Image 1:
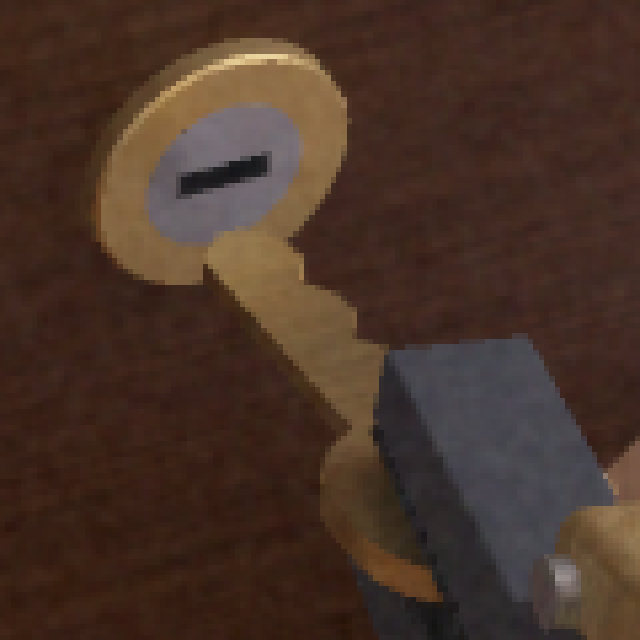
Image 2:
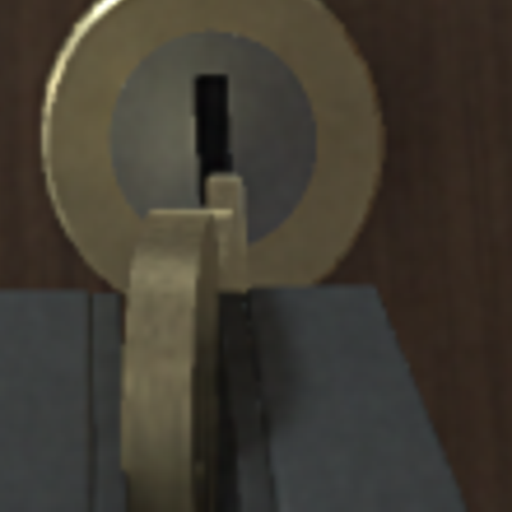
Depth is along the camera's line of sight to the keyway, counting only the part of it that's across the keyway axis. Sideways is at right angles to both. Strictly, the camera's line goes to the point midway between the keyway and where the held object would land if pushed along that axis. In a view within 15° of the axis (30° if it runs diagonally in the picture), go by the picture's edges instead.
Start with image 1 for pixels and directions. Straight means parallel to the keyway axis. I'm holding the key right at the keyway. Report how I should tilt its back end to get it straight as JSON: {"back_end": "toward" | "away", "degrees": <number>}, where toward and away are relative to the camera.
{"back_end": "away", "degrees": 6}

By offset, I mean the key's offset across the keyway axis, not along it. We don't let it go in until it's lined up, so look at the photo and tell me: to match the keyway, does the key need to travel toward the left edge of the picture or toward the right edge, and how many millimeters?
Toward the right edge, 2.7 mm

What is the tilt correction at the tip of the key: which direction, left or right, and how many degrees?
Right, 4°

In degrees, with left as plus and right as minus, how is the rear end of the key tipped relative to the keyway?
-4°

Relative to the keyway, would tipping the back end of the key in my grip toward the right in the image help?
No
